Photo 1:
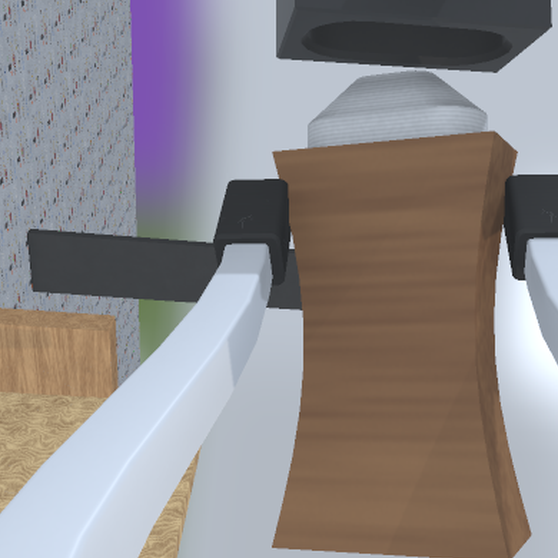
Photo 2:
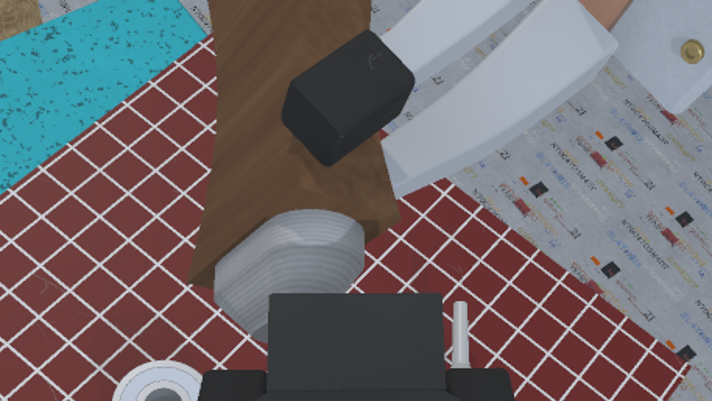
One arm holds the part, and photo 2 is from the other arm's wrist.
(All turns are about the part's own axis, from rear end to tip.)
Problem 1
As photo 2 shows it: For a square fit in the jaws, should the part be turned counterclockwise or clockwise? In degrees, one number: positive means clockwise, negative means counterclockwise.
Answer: -19

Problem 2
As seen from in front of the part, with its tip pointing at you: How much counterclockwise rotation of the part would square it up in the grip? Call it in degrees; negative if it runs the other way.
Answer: 19
